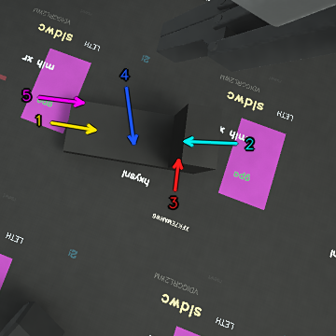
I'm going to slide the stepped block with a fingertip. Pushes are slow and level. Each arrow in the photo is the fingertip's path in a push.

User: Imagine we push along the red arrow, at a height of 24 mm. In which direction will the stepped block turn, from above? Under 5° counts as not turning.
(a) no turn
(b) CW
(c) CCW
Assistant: c
